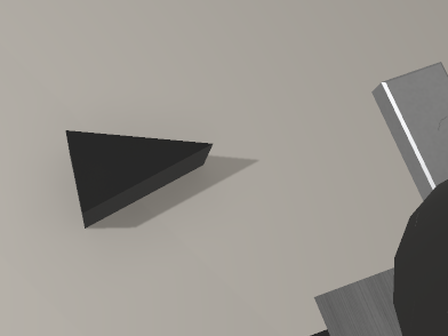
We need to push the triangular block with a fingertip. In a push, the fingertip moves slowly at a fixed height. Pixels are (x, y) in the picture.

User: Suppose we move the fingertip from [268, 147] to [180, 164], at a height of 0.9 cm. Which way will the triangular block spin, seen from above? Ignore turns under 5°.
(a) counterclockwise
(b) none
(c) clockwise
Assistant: b
